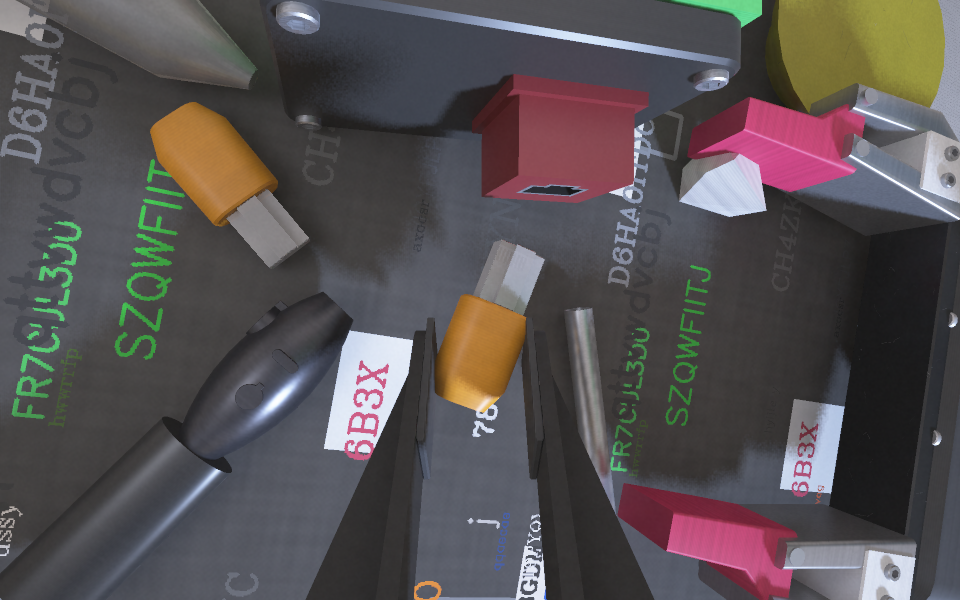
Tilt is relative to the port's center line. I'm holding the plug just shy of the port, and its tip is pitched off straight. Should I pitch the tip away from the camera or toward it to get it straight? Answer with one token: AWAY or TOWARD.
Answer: TOWARD

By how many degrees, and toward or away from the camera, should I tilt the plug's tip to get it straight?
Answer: 9 degrees, toward the camera.

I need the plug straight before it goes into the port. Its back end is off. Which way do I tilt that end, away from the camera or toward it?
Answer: Away from the camera.

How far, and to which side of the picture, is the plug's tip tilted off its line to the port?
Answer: 20° to the right

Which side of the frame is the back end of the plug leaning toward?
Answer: Left

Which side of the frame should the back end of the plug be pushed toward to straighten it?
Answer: Right

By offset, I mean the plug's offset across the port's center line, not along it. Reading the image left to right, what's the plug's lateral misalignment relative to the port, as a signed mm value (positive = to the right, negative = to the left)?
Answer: -8 mm

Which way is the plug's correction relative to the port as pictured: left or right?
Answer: Right

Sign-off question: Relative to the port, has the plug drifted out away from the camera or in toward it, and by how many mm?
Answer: Out away from the camera, 6 mm
